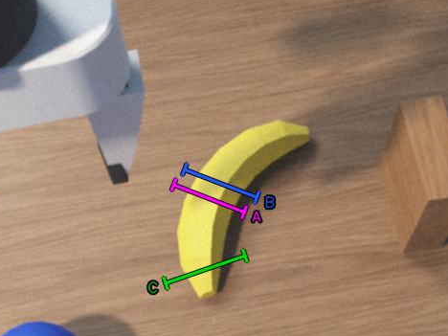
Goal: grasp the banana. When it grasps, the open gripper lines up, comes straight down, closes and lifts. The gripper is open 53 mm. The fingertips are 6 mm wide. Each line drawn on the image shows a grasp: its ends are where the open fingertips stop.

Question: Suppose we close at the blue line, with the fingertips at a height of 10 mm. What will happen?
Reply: It's held firmly, and lifts cleanly.
